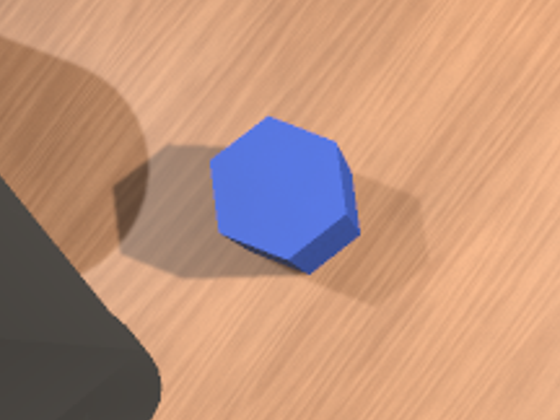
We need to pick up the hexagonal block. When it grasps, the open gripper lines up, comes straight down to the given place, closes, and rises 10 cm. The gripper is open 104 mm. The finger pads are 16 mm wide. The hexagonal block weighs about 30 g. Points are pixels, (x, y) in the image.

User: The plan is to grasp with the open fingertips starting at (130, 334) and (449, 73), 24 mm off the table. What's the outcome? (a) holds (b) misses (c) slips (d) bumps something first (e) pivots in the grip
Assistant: a
